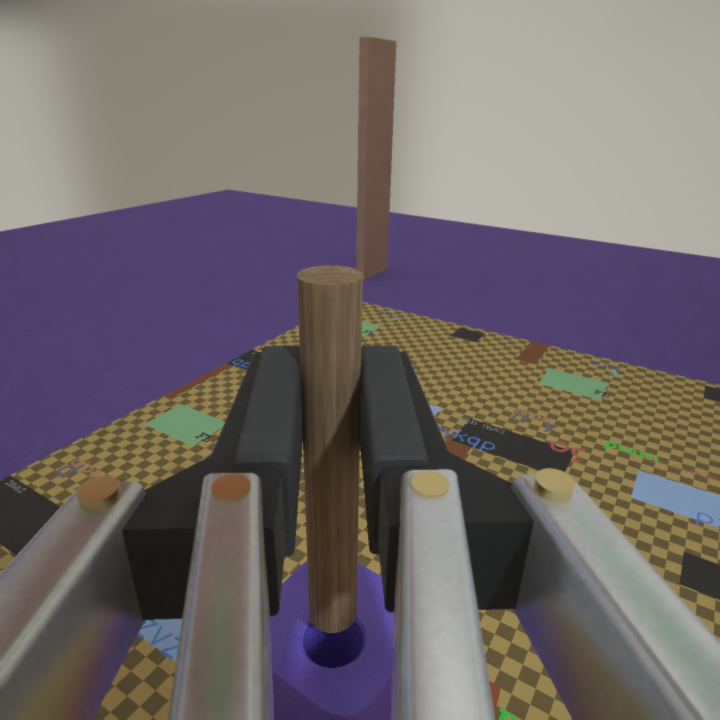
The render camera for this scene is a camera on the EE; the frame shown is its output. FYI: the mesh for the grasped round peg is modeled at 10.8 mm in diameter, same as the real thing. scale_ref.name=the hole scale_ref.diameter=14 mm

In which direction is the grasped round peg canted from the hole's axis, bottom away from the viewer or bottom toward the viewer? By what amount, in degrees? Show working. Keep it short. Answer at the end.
Bottom at (333, 611)
50 mm back along its center line: (331, 425)
If it were straight, that would be at (331, 426)
The difference has a component of 0.4 px away from the viewer
At about 2.94 px/mm, that's 0.4 / 2.94 = 0.1 mm
Its top leans asin(0.1 / 50) = 0° that way
=> 0°
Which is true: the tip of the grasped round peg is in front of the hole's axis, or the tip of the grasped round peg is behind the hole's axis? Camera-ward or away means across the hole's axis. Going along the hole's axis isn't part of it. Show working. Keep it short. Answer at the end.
Bottom at (333, 611), hole at (333, 637)
Gap along the axis ≈ 6.7 mm
Pushed straight in, it lands at (333, 631)
Its miss has a component of 5.5 px away from the viewer
Scale that way ≈ 3.84 px/mm
Offset = 5.5 / 3.84 = 1.4 mm
=> behind
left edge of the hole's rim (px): (302, 638)
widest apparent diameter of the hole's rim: 61 px
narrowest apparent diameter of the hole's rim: 54 px
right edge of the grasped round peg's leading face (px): (356, 611)
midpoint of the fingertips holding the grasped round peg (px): (331, 385)
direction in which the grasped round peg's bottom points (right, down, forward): [-0.02, 0.90, 0.44]
